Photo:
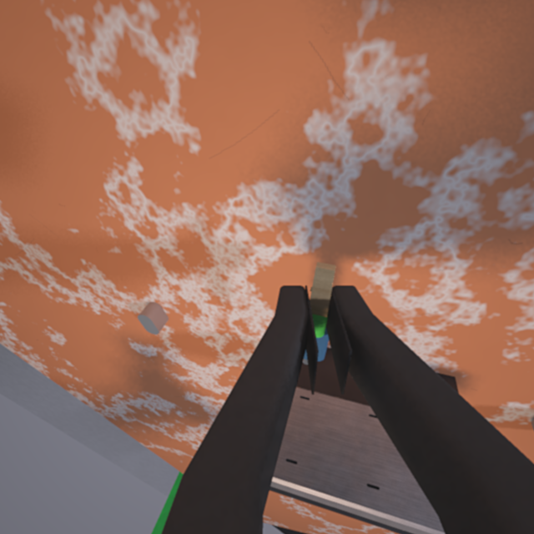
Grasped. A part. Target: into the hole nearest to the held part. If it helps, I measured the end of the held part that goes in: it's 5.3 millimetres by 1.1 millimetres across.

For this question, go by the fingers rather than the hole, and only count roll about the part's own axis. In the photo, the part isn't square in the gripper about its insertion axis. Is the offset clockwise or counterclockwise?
Clockwise
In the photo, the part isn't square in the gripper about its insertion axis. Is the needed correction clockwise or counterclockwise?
Counterclockwise
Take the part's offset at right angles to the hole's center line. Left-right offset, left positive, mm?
1 mm
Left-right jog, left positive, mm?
-1 mm
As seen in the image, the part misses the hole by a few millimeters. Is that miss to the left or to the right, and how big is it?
To the left, 1 mm
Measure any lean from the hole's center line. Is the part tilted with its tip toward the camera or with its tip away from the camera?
It's tilted 6° with its tip away from the camera.
